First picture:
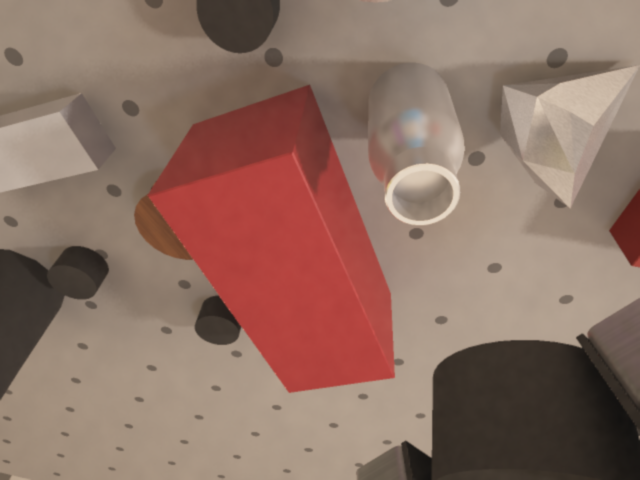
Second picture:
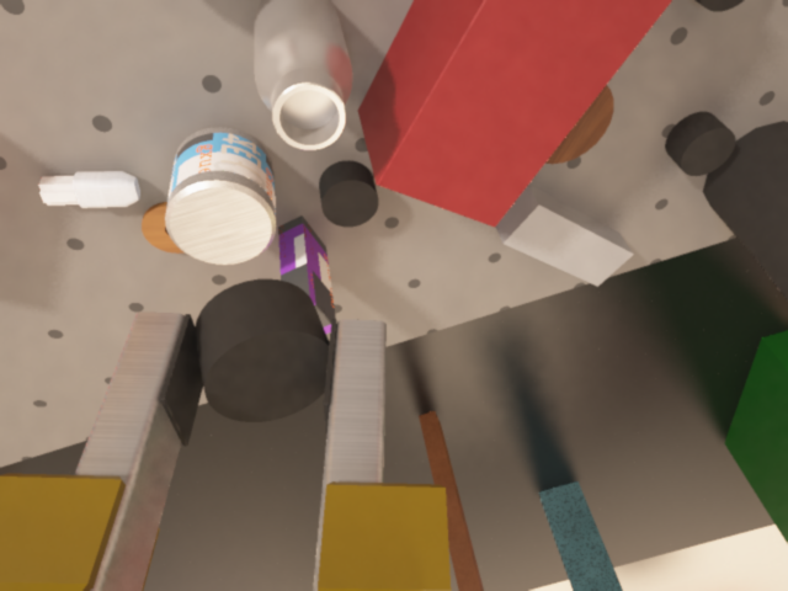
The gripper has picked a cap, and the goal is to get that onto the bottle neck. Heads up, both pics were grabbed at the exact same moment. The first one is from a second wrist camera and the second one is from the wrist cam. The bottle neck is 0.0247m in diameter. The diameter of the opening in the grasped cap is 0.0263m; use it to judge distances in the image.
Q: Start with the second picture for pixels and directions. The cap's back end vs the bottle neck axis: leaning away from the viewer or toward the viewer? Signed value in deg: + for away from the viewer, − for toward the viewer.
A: -4

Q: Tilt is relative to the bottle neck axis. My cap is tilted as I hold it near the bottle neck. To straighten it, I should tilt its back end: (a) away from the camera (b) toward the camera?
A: a
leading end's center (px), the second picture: [257, 325]
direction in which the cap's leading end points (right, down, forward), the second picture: [-0.36, -0.65, 0.68]
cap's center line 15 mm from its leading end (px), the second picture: [270, 369]
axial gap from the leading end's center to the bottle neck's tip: 83.5 mm
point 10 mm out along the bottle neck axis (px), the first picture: [425, 214]

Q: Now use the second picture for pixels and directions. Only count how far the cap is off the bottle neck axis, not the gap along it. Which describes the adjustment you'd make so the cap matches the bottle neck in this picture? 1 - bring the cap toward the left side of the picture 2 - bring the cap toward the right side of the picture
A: 2

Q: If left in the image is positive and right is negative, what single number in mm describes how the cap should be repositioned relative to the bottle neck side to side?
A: -18.7 mm
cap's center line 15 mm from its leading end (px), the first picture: [532, 477]
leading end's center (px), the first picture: [522, 381]
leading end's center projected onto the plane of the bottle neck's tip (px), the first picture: [454, 144]
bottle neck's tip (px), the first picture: [422, 196]
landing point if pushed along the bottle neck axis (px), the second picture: [255, 144]
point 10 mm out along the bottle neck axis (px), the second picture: [312, 134]
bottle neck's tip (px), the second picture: [310, 118]
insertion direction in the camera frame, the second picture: [-0.17, -0.72, 0.67]

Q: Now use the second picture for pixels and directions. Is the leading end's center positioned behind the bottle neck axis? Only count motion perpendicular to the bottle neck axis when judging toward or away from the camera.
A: yes

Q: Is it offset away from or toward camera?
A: Away
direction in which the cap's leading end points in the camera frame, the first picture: [0.16, -0.77, 0.62]

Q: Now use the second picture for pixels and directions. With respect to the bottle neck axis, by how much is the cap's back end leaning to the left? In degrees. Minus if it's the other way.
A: -11

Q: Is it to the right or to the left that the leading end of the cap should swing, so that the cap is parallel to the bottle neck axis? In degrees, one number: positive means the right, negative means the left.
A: +11

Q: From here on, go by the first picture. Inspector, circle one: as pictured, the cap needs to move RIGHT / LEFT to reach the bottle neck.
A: Left

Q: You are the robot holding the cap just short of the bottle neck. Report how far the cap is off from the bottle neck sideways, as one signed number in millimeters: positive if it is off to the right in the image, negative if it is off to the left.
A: +12.9 mm
